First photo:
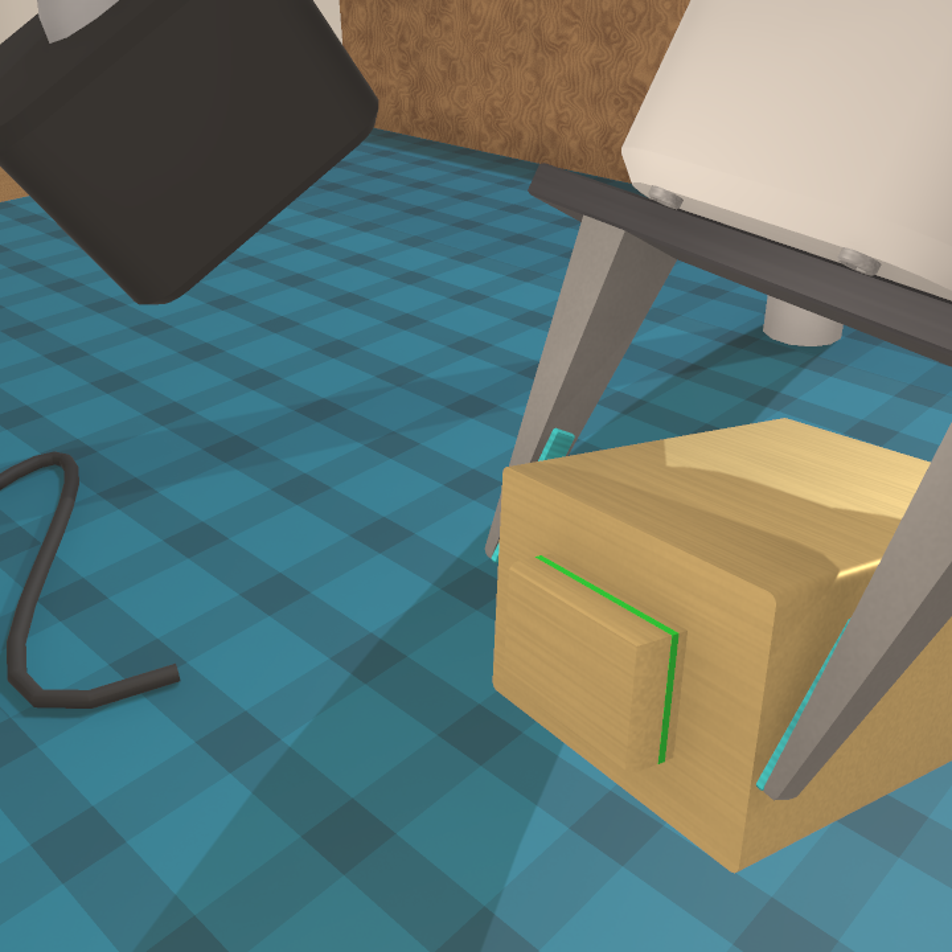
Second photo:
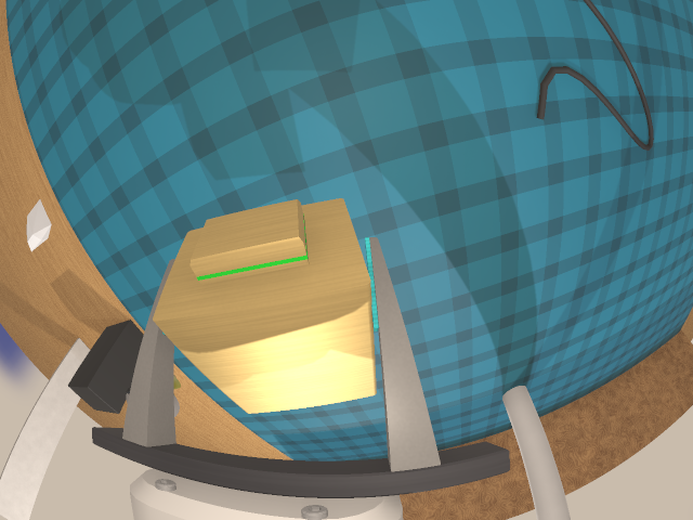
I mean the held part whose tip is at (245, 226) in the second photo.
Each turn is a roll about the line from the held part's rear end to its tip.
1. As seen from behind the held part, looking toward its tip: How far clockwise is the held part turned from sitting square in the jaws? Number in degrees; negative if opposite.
+8

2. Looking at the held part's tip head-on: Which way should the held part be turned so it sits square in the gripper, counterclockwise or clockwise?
clockwise
